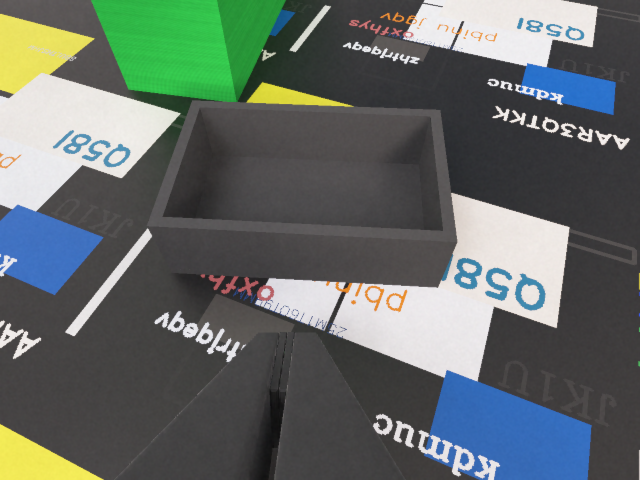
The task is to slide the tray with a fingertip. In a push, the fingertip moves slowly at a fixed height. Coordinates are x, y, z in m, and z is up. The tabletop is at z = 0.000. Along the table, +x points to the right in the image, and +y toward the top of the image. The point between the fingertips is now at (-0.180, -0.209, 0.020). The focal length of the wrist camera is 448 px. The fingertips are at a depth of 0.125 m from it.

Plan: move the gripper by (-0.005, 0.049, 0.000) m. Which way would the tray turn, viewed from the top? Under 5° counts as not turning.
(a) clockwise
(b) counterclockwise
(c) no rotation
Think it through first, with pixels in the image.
The push goes from (288, 356) to (278, 218).
In the image, it goes mostly up.
The center of mass is at (309, 196). Projected to the push's height, it's at (308, 179).
The push's line passes left of the center of mass.
Pushing up, left of the center of mass, turns it clockwise.
Answer: a

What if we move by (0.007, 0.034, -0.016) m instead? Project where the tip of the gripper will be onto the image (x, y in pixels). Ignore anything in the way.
(315, 280)

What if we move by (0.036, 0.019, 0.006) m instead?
(410, 286)

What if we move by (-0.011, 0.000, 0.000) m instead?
(247, 356)
